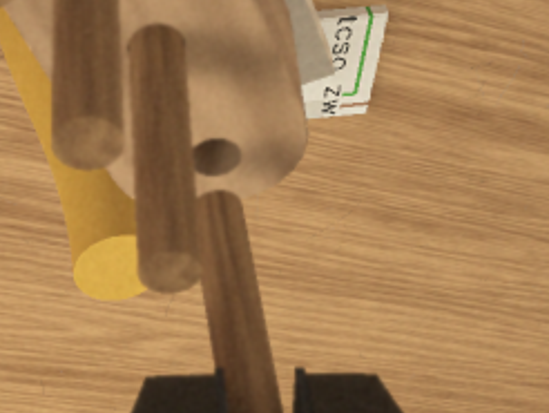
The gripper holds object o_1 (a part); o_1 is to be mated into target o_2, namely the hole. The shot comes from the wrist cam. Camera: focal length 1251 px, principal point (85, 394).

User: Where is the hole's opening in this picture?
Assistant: (215, 157)

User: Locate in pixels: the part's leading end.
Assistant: (215, 208)

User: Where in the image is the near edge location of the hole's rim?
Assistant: (213, 138)

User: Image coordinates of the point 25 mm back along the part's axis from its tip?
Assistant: (249, 393)

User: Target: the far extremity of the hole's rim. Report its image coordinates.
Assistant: (216, 176)

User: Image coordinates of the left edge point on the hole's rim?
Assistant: (188, 160)

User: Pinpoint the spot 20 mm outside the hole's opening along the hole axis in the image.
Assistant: (227, 293)

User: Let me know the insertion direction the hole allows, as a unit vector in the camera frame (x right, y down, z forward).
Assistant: [-0.01, -0.82, 0.57]

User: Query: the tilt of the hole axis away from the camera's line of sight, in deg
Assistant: 45.2°

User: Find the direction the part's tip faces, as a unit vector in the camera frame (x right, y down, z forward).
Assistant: [-0.07, -0.81, 0.58]

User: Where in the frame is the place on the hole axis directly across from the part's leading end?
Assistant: (220, 214)

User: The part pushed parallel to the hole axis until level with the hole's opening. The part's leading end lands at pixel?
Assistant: (210, 151)

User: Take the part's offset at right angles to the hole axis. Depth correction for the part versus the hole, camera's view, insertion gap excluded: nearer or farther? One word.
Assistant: farther

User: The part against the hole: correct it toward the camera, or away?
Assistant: away

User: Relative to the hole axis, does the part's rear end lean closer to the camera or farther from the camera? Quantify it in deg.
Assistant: closer, 0.6°

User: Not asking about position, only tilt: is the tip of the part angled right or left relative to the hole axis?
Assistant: left
